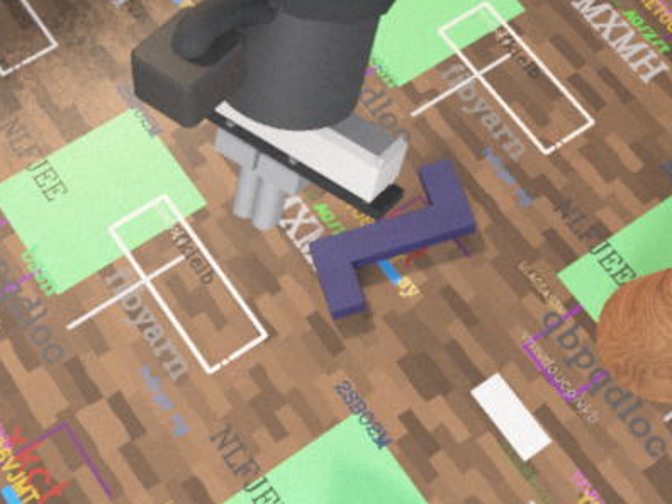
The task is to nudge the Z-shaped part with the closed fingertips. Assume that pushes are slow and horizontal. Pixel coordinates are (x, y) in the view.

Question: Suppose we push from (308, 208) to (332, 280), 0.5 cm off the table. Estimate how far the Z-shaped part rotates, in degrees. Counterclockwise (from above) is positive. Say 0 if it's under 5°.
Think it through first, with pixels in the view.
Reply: In the view, it goes mostly down.
The center of mass is at (392, 237).
The push's line passes left of the center of mass.
Pushing down, left of the center of mass, turns it counterclockwise.
Answer: 29
